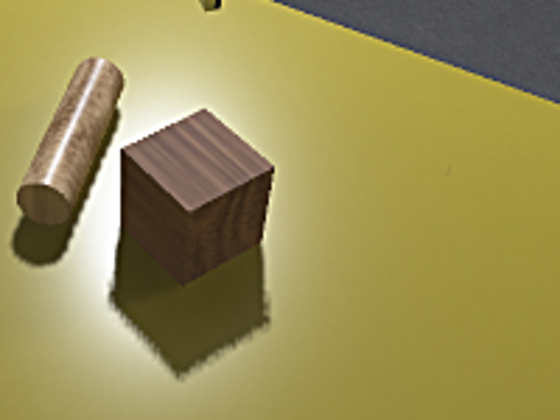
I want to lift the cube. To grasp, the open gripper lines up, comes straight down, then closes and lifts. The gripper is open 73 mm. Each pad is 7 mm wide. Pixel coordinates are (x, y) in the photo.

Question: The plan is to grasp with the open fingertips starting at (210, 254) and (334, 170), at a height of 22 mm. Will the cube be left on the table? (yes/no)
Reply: yes
